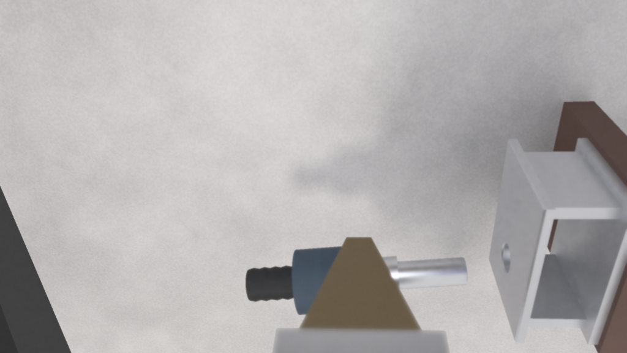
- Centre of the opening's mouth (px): [505, 257]
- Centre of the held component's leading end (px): [465, 271]
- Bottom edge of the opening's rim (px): [506, 272]
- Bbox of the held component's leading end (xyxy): [462, 257, 467, 285]
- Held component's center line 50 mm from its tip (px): [279, 283]
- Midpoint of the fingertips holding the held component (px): [359, 269]
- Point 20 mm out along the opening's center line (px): [429, 256]
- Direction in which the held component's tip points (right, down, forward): [0.99, -0.09, -0.13]
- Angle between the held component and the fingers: 90 deg
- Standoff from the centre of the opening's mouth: 10.9 mm
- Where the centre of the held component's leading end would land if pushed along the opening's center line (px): [507, 271]
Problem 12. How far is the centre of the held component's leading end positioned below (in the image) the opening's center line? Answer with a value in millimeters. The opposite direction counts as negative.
3.6
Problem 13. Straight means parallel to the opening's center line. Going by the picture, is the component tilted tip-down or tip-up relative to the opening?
tip-up
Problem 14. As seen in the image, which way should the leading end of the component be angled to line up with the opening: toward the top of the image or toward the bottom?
bottom
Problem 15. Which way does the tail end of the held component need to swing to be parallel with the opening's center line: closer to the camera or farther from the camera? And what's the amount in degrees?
Closer, 3 deg
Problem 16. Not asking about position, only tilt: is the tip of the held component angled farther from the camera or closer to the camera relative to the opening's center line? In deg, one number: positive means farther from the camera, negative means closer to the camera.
-3
